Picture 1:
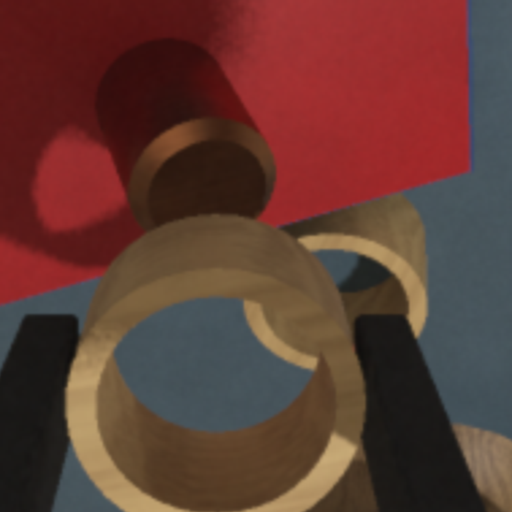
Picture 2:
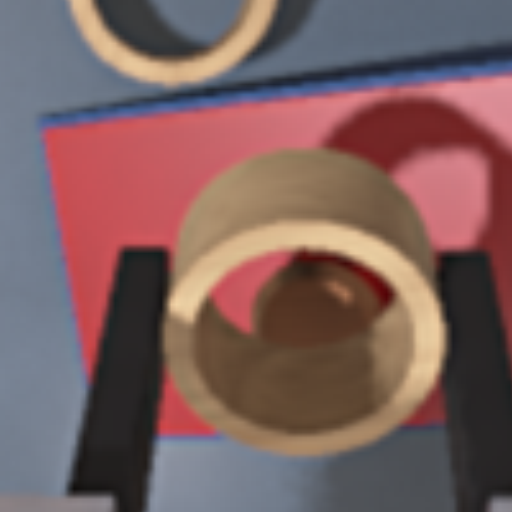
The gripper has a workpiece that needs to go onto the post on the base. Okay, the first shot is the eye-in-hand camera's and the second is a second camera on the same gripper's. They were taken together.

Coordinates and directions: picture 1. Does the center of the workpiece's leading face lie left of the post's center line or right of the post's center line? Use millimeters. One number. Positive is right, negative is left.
-6.4

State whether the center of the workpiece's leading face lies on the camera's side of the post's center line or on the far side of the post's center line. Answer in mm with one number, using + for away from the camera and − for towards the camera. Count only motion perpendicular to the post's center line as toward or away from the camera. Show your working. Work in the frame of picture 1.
Picture 1: leading end at x=217, y=338, post at x=207, y=193
Picture 2: leading end at x=304, y=261, post at x=313, y=332
Let g be the gap along the axis, d the offset away from picture 1's camera, and s the offset to the right in picture 1
s ≈ -6.4 mm
In picture 1 it looks 16.7 mm out along the axis: 0.58 g + 0.82 d + 0.03 s = 16.7
In picture 2 it looks -5.8 mm out along the axis: 0.38 g - 0.47 d + 0.8 s = -5.8
Solving: g = 12.6 mm, d = 11.7 mm
Answer: +11.7

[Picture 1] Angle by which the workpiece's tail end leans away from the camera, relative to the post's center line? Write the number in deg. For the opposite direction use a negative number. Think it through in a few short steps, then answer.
Leading end at x=217, y=338
10 mm back along its center line: x=217, y=372
If it were straight, that would be at x=239, y=390
The difference has a component of 21.2 px towards the camera
At about 6.18 px/mm, that's 21.2 / 6.18 = 3.4 mm
Its tail end leans asin(3.4 / 10) = 20° that way, so its leading end points away from the camera
Answer: -20

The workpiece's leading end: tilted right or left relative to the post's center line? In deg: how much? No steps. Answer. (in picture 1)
8 degrees right
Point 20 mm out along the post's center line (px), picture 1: x=252, y=285
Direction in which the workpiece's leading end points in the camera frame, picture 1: [-0.05, -0.31, 0.95]
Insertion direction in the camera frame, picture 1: [-0.30, -0.54, 0.79]
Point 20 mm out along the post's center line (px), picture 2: x=271, y=377
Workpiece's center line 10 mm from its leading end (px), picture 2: x=303, y=303
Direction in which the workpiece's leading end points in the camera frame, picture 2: [0.00, -0.53, 0.85]
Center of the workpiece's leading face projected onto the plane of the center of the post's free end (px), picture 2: x=328, y=239
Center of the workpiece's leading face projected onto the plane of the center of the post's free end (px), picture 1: x=192, y=279
